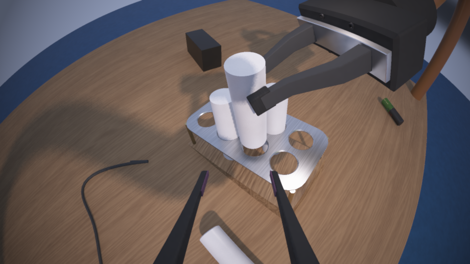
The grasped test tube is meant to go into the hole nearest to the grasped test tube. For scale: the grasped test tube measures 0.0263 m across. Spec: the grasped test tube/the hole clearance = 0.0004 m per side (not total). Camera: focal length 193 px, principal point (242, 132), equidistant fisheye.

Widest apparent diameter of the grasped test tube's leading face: 24 px
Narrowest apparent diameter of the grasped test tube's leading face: 20 px

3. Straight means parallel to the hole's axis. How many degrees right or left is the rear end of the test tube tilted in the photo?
2° left.

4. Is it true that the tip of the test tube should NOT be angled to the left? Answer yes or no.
no
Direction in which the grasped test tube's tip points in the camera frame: [0.11, 0.55, 0.83]
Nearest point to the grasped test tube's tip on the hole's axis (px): (254, 137)
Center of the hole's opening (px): (254, 145)
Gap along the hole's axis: 12.8 mm

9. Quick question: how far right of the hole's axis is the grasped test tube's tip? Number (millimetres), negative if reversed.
-1.0

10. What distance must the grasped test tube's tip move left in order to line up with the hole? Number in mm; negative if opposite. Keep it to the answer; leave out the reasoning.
-1.0
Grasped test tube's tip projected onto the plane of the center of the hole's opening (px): (253, 145)

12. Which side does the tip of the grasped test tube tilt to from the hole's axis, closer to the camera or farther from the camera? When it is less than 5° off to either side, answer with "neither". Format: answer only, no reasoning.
Farther
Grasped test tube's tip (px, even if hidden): (253, 137)
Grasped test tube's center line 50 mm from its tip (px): (249, 103)
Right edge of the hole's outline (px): (267, 144)
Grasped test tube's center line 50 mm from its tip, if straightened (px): (250, 96)
